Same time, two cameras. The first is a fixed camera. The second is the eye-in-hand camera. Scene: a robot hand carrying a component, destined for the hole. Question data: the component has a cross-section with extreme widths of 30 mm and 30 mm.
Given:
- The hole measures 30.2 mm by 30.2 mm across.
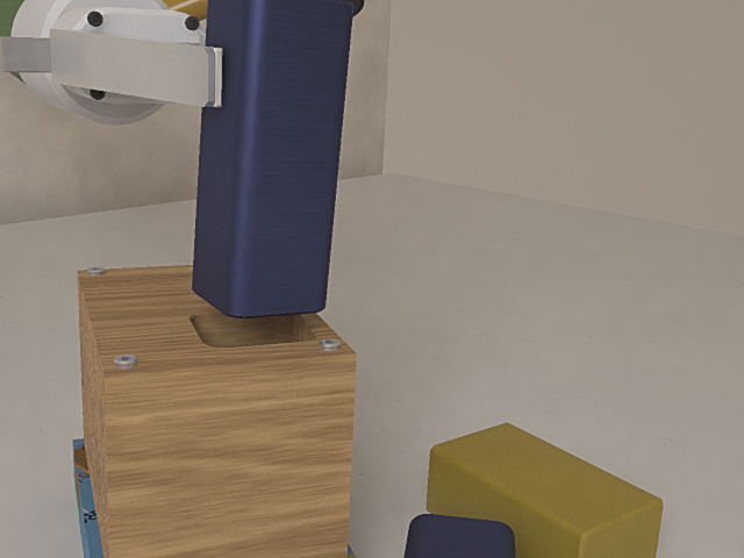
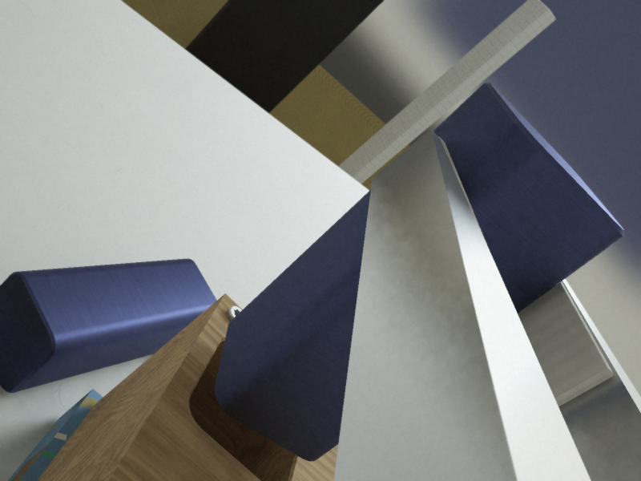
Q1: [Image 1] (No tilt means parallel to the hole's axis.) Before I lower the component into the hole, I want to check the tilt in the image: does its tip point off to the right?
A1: No
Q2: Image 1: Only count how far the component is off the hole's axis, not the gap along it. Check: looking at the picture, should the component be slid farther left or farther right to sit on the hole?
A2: Farther left
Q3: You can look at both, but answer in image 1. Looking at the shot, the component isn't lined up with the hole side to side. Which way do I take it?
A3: Left
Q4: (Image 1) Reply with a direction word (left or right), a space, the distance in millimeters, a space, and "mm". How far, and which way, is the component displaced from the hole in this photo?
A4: right 1 mm
